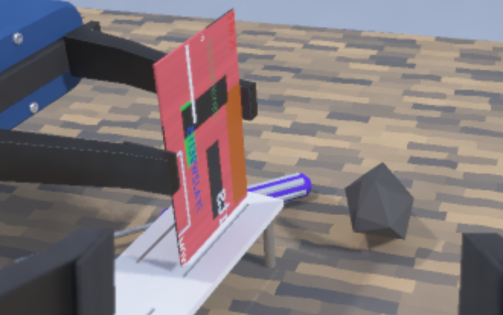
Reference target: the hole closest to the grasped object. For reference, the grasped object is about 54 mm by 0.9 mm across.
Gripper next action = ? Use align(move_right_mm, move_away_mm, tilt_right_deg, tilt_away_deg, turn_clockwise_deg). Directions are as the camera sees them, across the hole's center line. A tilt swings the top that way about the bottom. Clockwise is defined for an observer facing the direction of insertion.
align(0.1, -0.2, 0, 0, 0)
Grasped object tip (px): (216, 229)
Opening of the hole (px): (217, 238)
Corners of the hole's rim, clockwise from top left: (245, 203), (249, 204), (185, 276), (181, 275)
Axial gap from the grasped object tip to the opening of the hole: 4 mm
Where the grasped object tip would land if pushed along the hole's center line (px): (217, 237)
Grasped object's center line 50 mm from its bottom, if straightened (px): (205, 122)
